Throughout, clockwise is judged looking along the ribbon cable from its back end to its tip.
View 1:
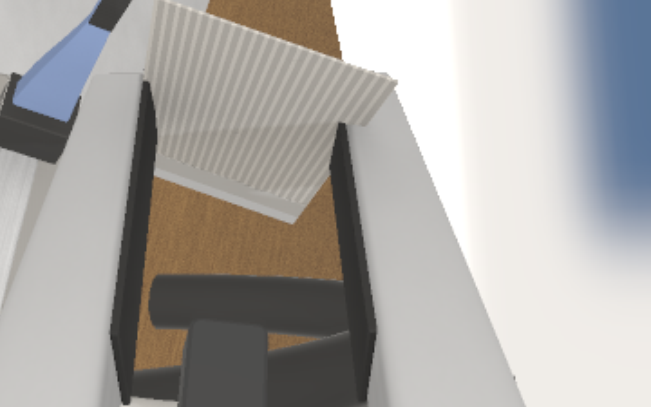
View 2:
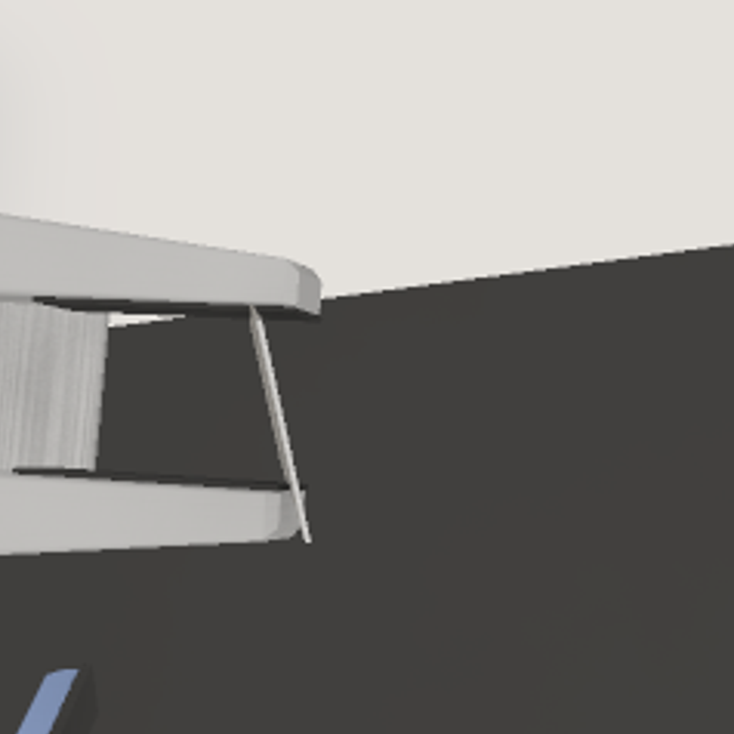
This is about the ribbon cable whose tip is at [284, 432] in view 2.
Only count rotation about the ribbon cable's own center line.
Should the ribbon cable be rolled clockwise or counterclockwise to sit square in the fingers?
Counterclockwise
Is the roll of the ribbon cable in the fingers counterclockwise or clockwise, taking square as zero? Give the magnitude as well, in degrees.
17.6° clockwise
